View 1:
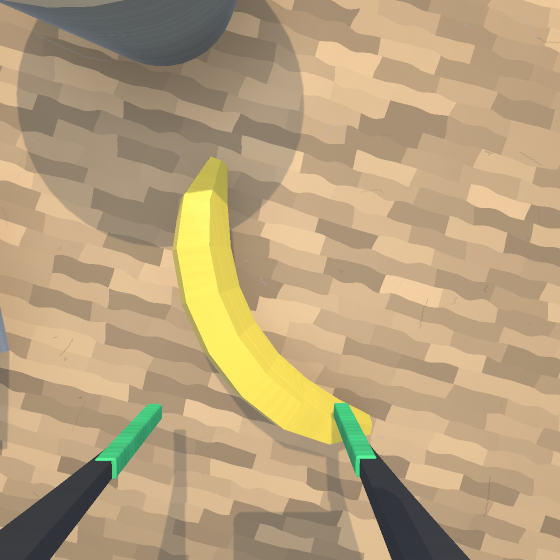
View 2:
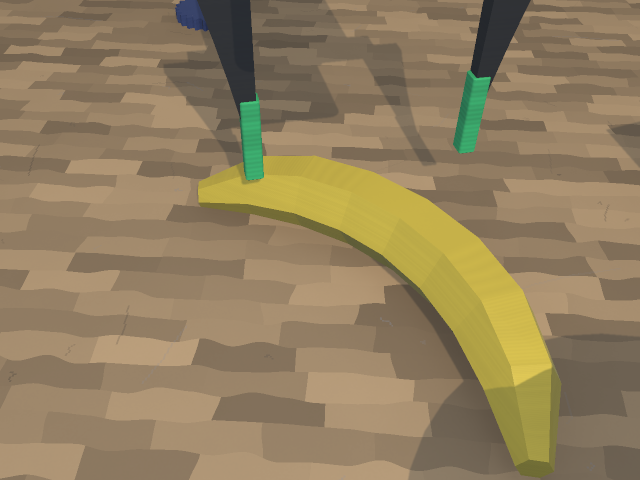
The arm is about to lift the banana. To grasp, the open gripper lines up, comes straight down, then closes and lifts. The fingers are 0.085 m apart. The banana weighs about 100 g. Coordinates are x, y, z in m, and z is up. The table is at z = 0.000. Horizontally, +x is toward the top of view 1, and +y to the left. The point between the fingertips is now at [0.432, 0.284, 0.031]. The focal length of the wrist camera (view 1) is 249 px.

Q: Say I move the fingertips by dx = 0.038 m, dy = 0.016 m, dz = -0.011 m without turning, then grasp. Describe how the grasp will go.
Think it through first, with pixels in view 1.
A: Open fingertips: [140, 330] and [300, 330]
Their height above the table: 0.020 m
Way in: clear.
The fingers overlap it by 0.009 m from their tips.
They meet a corner or a slope.
That's too steep for friction to hold.
Answer: It slips out of the fingers as they lift.

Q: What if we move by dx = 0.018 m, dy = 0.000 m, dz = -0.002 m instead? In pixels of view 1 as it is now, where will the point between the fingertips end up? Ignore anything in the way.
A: [248, 374]

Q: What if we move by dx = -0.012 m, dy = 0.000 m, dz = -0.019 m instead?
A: [252, 411]
